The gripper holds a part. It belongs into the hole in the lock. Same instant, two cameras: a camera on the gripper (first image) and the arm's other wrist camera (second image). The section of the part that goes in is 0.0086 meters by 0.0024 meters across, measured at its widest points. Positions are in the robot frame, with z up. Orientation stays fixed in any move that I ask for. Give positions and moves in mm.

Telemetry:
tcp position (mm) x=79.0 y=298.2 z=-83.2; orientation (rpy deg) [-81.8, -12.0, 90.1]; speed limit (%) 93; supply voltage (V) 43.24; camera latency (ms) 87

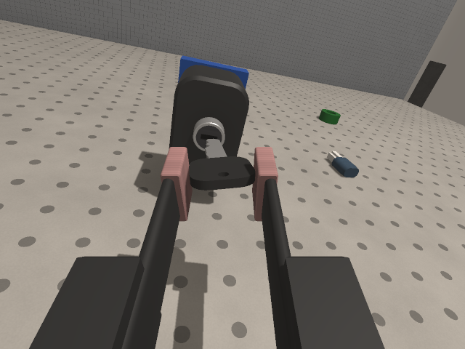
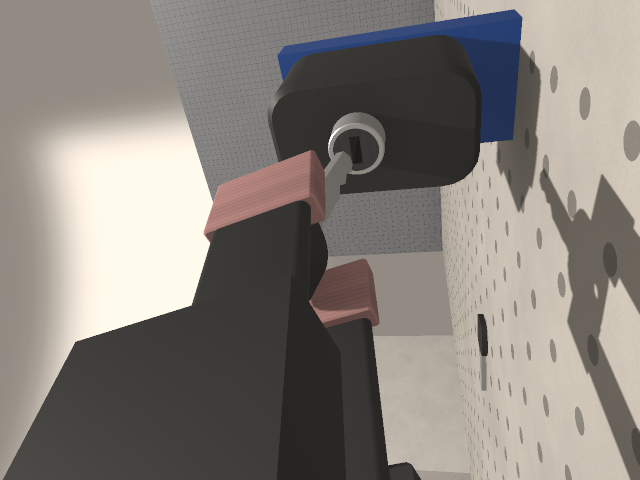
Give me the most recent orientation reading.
[-81.8, -12.0, 90.1]
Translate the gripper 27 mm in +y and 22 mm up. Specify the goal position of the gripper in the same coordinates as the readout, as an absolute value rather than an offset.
x=79.0 y=325.2 z=-61.2
